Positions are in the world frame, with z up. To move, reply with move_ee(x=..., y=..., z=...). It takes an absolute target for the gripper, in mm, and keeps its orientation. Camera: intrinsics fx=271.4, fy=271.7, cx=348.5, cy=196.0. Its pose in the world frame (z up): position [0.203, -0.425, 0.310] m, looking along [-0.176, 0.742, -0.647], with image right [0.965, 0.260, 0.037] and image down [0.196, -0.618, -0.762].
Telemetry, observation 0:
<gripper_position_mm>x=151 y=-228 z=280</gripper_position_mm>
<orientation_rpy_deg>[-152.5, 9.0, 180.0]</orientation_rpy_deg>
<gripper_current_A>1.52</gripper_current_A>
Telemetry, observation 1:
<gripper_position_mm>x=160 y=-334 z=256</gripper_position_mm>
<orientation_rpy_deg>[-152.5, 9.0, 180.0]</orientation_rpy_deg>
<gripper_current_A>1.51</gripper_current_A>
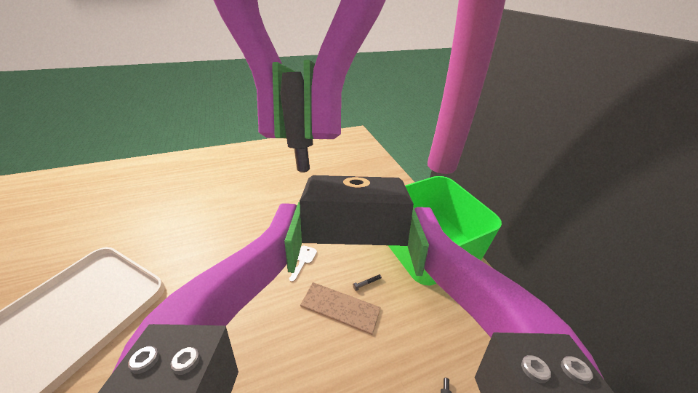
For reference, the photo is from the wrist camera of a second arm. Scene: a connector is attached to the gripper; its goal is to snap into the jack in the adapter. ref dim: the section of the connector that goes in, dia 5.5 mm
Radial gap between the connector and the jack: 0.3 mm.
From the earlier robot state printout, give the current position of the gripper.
x=160 y=-334 z=256
